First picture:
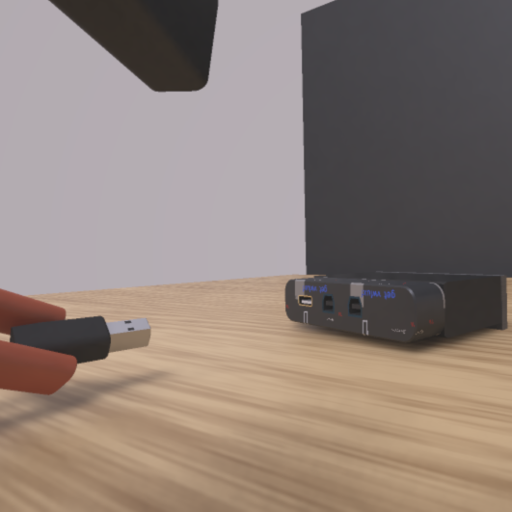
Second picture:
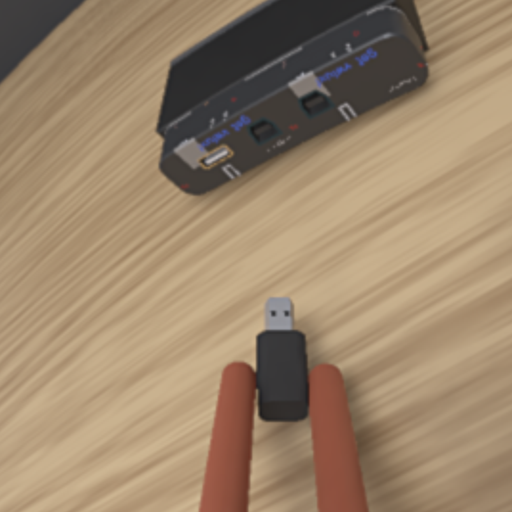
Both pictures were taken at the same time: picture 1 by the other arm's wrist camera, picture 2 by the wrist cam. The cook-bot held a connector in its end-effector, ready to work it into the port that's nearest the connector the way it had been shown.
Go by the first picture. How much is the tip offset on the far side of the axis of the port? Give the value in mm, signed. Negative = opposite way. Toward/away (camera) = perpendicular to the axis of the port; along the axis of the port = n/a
-7.4
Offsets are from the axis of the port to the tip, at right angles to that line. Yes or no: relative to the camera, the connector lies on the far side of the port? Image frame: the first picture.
No
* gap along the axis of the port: 81.6 mm
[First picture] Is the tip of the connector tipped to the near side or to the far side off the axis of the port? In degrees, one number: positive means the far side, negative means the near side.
3
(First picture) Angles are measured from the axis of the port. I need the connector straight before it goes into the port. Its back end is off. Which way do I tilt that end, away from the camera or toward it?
Away from the camera.
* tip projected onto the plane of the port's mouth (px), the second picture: (280, 121)
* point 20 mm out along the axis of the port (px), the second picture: (261, 167)
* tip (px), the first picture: (146, 330)
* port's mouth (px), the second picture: (262, 130)
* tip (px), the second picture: (278, 305)
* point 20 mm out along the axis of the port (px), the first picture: (293, 308)
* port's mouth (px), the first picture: (328, 303)
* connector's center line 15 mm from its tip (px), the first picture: (93, 338)
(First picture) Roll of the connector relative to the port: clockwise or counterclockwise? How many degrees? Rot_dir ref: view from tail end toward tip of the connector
clockwise, 36°
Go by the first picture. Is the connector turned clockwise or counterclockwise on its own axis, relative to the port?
clockwise
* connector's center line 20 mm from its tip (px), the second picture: (281, 366)
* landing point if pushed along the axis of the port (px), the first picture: (337, 304)
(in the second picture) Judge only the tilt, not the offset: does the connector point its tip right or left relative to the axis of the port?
left
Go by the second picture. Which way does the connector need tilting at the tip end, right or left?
Right
